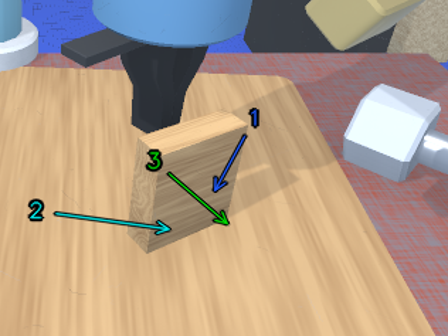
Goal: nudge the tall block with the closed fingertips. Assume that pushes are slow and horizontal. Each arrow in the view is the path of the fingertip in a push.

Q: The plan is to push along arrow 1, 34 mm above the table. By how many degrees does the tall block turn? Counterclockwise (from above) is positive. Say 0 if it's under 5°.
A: -21
